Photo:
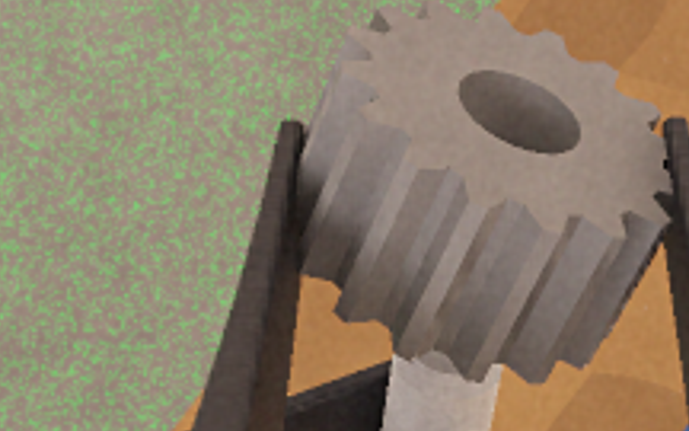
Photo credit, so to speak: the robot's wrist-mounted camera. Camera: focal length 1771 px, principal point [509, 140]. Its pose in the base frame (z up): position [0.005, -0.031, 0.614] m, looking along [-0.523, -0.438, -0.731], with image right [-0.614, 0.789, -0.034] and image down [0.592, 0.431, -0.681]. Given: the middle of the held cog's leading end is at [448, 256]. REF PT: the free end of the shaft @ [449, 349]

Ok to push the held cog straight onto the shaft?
Not yet. Tilt the held cog's rear end 14° to the left, pivoting on its leading end. Shift the held cog 1.9 mm to the right and 1.2 mm toward the viewer. Then push it straight on.
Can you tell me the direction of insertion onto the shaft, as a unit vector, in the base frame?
[0.31, 0.00, -0.95]
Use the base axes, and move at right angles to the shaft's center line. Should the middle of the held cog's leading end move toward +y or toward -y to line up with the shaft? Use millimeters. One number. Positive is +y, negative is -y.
2.2
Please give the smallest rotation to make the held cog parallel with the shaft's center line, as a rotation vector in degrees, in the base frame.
[11, 8, 3]
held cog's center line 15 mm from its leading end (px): [502, 147]
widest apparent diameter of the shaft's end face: 75 px
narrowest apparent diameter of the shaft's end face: 48 px
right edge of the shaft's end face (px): [487, 355]
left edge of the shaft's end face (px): [412, 342]
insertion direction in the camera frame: [-0.15, 0.83, 0.54]
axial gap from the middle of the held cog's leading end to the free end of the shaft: 11.5 mm
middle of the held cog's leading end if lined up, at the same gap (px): [464, 266]
